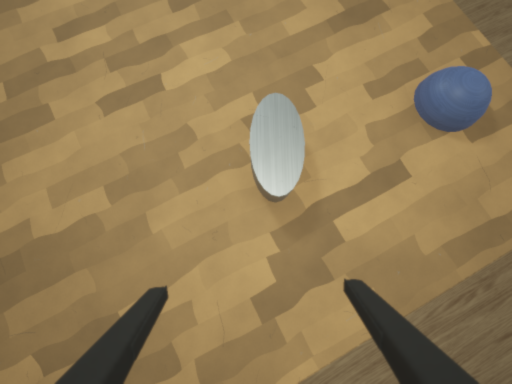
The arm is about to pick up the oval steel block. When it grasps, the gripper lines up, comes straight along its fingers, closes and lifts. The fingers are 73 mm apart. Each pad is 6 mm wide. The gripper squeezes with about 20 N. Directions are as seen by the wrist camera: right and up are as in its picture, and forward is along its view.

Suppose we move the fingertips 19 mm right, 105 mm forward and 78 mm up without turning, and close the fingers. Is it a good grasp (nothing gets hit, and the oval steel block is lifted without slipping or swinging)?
Yes
